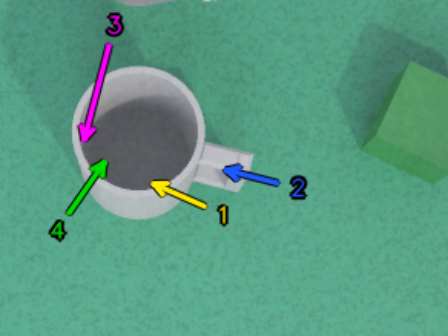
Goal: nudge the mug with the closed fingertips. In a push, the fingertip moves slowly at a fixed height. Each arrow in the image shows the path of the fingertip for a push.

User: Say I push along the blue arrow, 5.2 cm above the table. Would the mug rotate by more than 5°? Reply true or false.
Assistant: false

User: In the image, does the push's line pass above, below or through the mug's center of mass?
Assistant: Through it

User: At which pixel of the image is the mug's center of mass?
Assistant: (149, 152)

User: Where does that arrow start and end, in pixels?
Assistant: From (277, 182) to (226, 170)
